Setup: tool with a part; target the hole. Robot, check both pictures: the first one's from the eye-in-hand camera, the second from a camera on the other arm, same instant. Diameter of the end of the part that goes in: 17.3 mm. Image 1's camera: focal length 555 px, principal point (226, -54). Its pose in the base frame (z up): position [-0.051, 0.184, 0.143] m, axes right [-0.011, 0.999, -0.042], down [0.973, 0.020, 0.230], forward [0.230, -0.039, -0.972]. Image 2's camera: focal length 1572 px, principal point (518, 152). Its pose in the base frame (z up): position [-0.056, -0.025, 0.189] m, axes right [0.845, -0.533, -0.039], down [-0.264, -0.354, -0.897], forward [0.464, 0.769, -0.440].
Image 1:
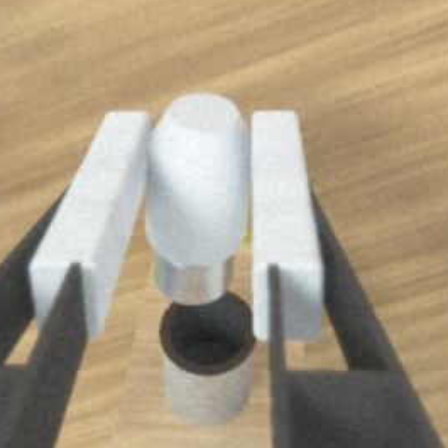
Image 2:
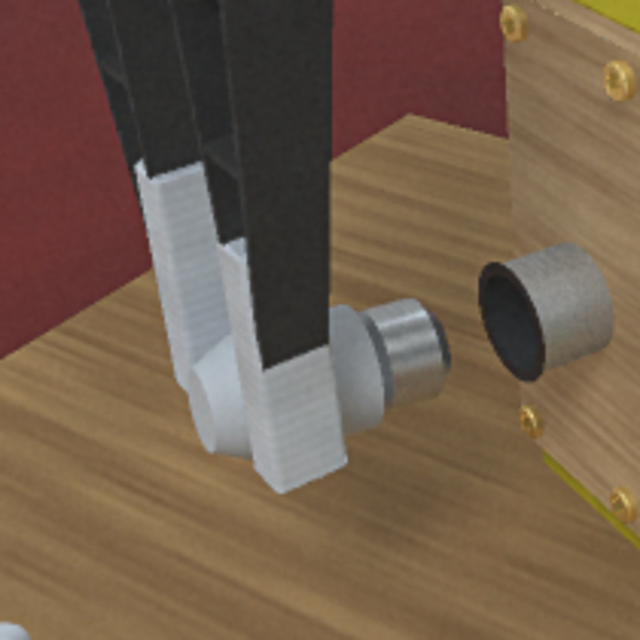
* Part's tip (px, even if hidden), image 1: (192, 278)
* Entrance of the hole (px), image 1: (208, 327)
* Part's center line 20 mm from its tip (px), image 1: (197, 200)
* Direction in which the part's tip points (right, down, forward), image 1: [-0.07, 0.96, 0.27]
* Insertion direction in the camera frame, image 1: [-0.01, 0.97, 0.23]
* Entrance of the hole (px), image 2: (510, 322)
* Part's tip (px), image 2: (434, 344)
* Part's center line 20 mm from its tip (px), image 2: (323, 375)
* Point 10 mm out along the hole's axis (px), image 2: (461, 340)
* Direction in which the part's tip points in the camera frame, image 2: [0.88, -0.20, 0.44]
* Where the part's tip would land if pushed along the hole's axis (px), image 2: (519, 312)
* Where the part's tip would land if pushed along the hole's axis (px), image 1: (192, 341)

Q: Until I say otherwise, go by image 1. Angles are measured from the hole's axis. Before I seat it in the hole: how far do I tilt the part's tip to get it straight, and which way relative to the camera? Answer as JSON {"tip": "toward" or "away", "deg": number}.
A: {"tip": "toward", "deg": 3}

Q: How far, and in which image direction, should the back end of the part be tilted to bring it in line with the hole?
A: 3° to the left

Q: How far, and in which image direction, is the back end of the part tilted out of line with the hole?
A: 3° to the right

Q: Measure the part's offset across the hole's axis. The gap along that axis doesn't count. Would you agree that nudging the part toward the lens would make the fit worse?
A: Yes

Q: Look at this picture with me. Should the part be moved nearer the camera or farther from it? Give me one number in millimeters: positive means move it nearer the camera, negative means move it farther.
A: -3 mm

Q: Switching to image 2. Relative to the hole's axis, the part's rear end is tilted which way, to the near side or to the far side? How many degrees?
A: 1° to the far side
